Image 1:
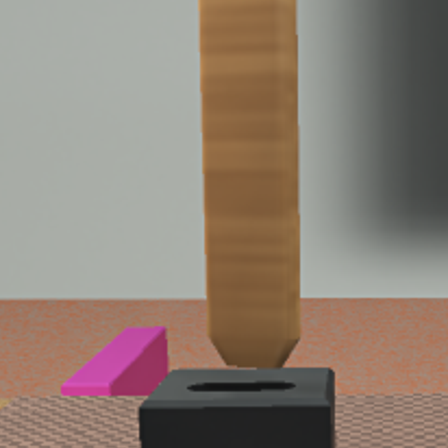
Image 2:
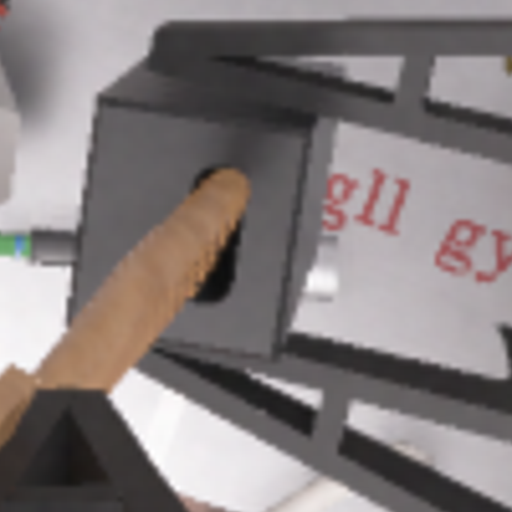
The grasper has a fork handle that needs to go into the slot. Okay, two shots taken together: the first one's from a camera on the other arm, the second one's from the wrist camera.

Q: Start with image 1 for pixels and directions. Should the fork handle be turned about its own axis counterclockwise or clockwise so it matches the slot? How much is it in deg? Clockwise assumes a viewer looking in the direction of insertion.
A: 20 degrees counterclockwise

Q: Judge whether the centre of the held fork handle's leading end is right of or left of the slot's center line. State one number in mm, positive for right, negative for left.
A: 2
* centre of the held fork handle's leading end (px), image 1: [254, 366]
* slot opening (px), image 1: [241, 386]
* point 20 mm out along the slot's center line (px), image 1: [236, 234]
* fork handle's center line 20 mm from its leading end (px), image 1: [251, 212]
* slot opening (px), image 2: [212, 235]
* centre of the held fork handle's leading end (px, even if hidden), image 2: [212, 223]
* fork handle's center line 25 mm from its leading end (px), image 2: [171, 268]
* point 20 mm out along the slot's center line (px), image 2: [188, 274]
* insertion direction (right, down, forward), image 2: [0.06, -0.14, 0.99]
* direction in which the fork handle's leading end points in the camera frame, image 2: [0.10, -0.13, 0.99]
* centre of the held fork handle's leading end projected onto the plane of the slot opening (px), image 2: [215, 218]
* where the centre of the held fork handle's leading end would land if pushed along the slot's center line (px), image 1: [255, 386]

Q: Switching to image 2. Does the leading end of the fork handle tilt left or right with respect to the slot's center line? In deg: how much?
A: 2 degrees right

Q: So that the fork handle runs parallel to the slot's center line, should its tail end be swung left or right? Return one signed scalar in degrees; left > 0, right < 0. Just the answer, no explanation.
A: -2
